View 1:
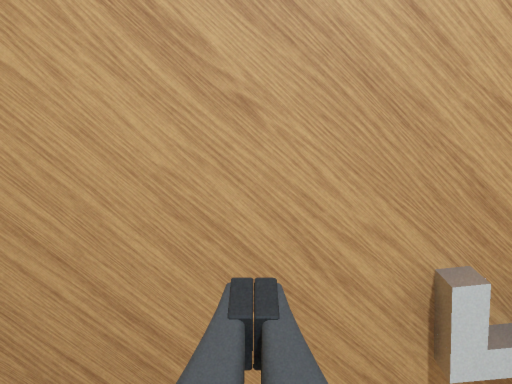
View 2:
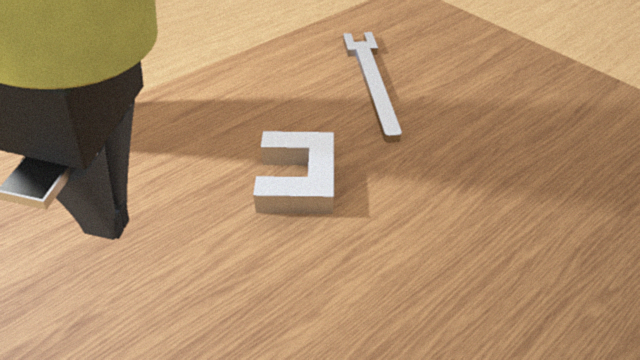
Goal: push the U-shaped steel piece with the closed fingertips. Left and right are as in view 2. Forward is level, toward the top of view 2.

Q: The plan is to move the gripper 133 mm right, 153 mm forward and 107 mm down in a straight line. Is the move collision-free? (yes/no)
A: no
